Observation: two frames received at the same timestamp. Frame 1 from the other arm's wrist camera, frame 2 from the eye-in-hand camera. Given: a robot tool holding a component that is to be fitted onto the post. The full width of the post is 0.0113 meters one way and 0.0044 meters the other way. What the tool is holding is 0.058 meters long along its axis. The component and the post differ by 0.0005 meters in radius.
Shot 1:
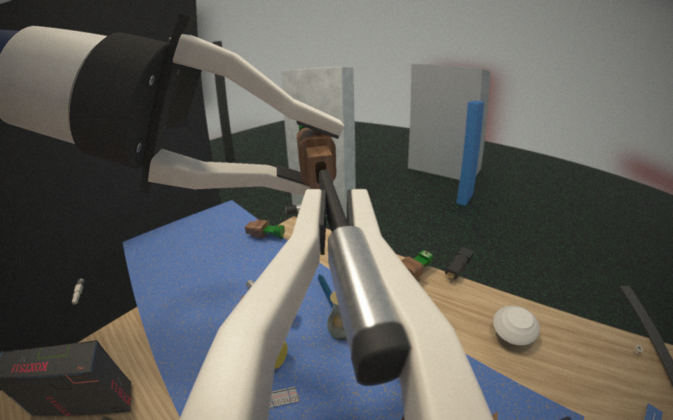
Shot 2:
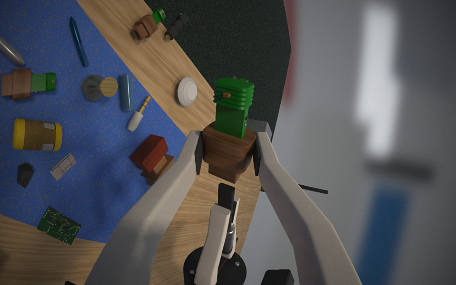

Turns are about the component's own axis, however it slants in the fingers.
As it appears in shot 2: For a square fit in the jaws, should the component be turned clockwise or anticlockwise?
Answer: Anticlockwise
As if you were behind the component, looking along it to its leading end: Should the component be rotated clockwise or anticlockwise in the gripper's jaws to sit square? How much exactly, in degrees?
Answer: 26° anticlockwise
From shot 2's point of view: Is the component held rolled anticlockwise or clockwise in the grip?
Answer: Clockwise
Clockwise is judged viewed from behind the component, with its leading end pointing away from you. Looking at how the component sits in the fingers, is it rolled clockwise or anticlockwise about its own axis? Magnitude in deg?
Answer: 26° clockwise
